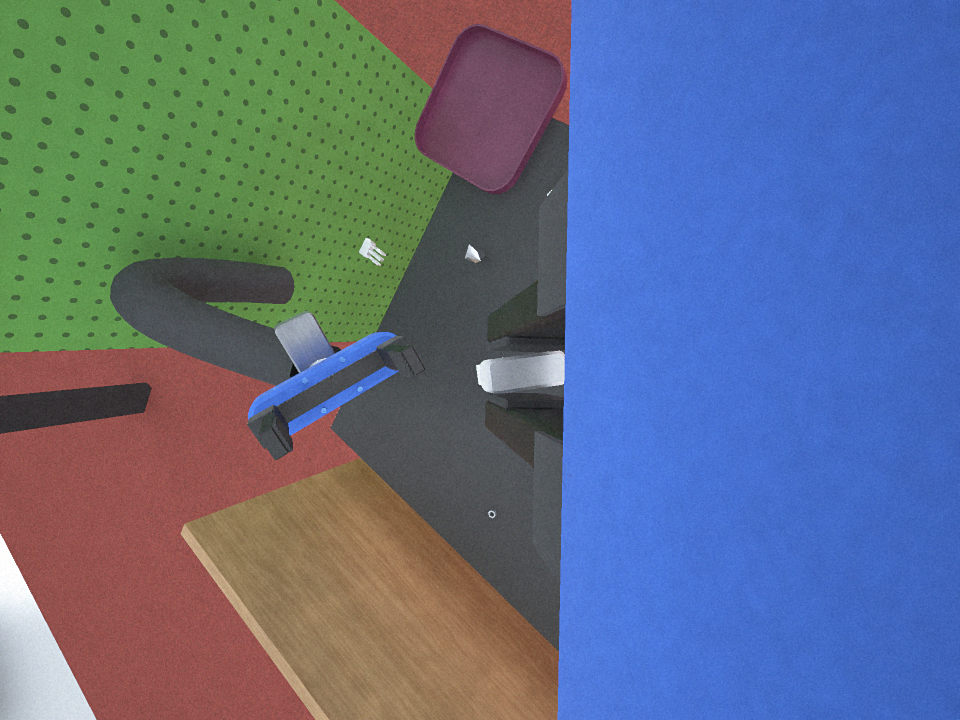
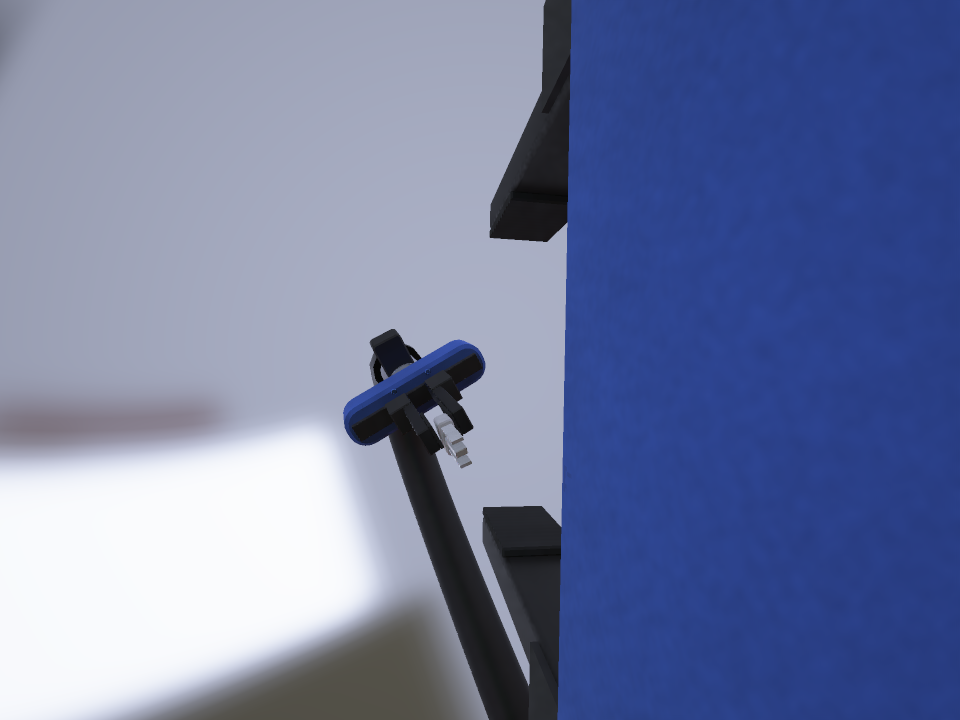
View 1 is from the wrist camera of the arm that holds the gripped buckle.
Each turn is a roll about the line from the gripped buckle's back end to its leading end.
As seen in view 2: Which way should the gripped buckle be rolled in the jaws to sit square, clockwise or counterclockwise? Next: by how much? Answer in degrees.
counterclockwise, 9°
